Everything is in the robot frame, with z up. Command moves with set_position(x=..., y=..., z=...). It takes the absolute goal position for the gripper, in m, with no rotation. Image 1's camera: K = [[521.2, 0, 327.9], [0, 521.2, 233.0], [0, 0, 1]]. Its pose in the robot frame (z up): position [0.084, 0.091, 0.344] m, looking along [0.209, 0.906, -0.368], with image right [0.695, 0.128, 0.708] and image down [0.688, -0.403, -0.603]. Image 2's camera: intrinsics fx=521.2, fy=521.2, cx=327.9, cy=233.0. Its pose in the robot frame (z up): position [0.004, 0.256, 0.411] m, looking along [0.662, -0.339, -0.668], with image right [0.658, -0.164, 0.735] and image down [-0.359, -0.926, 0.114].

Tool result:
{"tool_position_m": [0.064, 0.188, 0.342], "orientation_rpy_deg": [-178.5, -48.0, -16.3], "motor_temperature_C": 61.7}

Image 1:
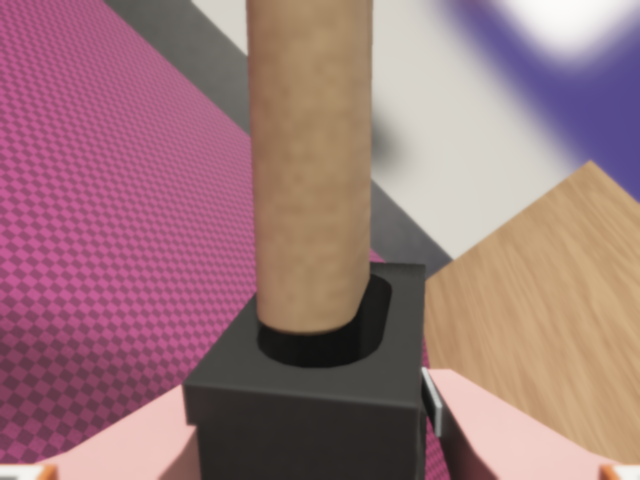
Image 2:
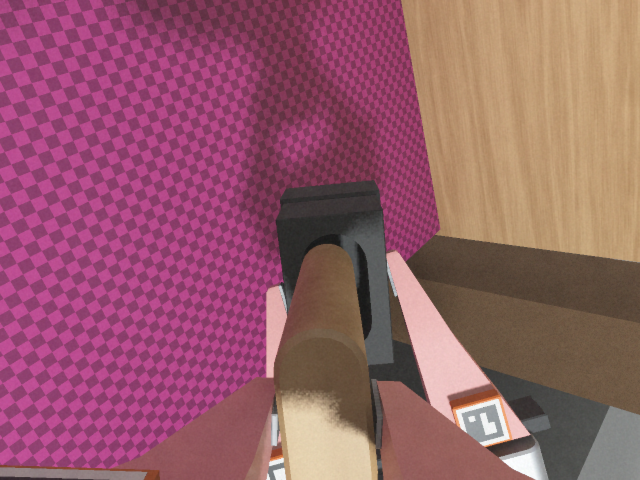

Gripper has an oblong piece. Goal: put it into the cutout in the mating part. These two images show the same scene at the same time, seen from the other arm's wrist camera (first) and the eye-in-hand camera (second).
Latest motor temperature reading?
61.7 C
